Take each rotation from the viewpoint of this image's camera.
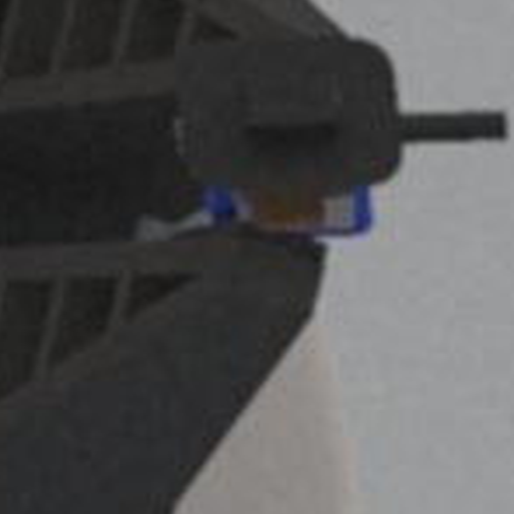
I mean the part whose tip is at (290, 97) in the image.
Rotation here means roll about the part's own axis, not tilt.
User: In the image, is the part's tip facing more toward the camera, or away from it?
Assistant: Toward

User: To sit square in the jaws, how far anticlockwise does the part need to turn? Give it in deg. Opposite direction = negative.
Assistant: -18

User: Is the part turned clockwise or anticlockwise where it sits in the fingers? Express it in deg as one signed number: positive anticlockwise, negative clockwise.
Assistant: 18
